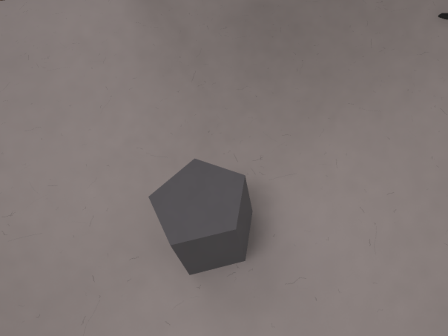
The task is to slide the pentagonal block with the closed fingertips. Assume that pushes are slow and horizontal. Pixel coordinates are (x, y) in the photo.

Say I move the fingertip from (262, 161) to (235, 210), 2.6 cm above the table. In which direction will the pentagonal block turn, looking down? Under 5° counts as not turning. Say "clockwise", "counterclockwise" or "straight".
clockwise

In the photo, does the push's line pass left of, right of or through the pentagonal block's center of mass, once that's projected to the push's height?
Right of it

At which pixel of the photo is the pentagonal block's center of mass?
(206, 217)

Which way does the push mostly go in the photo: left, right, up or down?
down
